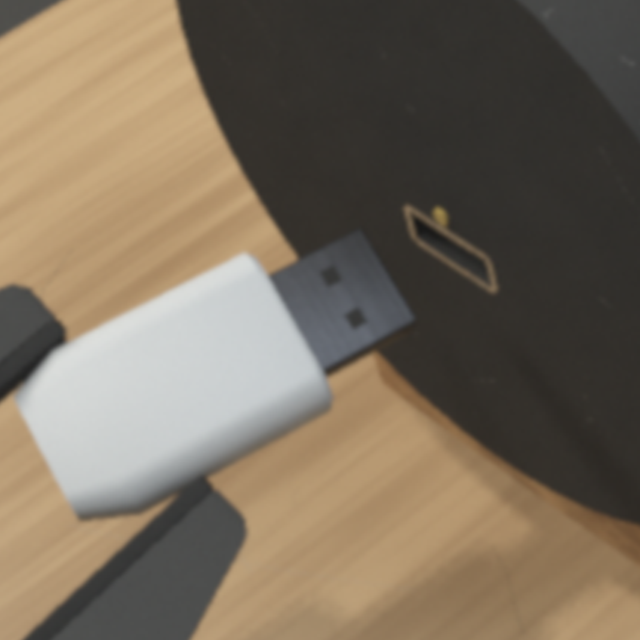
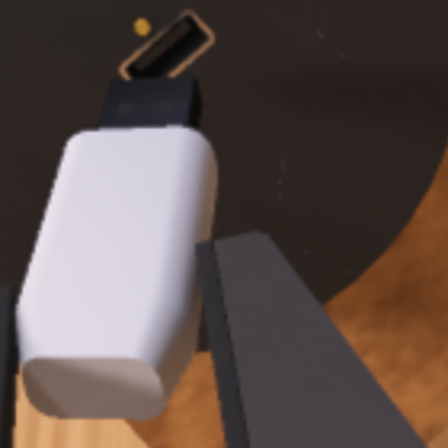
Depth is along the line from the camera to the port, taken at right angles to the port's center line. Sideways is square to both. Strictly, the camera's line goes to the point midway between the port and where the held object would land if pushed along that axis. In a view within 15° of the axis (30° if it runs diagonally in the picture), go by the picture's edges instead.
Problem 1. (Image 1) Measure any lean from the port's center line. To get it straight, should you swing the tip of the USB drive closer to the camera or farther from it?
farther
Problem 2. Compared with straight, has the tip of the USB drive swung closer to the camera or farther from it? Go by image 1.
closer
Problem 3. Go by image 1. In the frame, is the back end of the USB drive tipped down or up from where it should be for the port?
up
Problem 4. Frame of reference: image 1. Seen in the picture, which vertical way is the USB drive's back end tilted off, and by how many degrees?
Up, 12°
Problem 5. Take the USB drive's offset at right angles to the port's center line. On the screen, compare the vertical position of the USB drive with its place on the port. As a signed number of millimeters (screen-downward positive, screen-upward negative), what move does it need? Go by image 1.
+1.9 mm
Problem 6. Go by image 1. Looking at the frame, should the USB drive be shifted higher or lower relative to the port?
Lower
